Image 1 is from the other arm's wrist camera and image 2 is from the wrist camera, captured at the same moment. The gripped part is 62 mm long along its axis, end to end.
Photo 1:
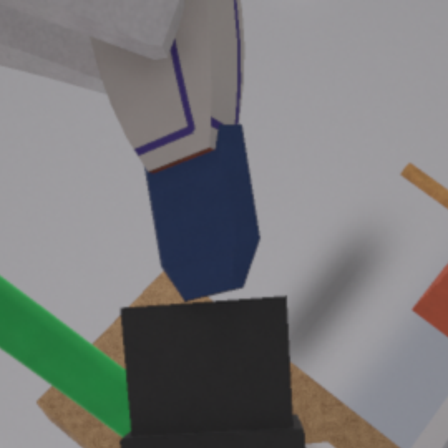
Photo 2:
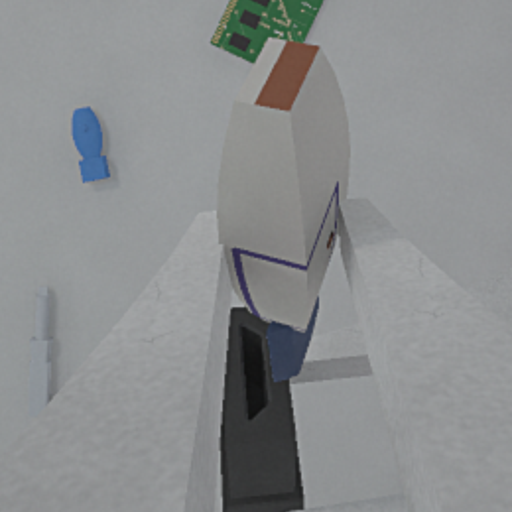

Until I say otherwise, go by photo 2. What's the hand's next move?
Swing the gripped part's tail end 3° to the right and 6° further from the camera, pivoting on its tip. Twist it 25° anticlockwise, as seen from its tail end. Move the gripped part 7.6 mm to the left and 2.3 mm nearer to the camera. Then guide it straight in.
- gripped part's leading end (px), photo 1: (210, 295)
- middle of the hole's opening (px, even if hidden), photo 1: (205, 302)
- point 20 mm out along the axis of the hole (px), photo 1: (196, 168)
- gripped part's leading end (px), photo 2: (300, 353)
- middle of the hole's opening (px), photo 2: (254, 368)
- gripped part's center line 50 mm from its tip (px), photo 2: (284, 151)
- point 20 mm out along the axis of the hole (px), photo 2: (251, 293)
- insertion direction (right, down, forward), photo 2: [0.00, 0.76, 0.65]
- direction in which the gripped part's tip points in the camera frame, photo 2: [0.06, 0.68, 0.73]
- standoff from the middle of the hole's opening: 0.8 mm
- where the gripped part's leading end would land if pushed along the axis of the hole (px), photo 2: (300, 355)
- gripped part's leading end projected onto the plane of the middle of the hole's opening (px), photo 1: (211, 300)
